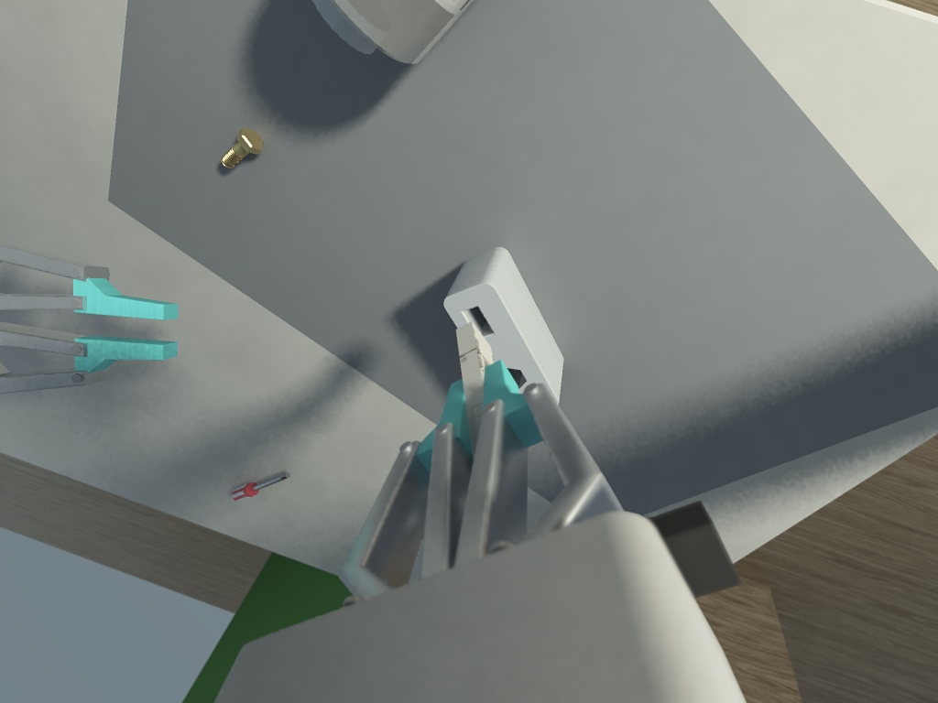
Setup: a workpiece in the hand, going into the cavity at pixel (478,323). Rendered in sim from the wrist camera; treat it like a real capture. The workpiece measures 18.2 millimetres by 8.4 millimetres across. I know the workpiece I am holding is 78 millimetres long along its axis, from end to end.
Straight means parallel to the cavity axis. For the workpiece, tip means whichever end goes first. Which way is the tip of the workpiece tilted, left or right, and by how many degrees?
Left, 19 degrees
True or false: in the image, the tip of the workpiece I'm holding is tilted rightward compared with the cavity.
False
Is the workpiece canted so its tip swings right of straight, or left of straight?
Left
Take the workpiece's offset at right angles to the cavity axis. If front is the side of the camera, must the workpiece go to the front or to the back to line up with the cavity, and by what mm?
To the back, 20.8 mm.
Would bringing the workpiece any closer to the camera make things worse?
Yes
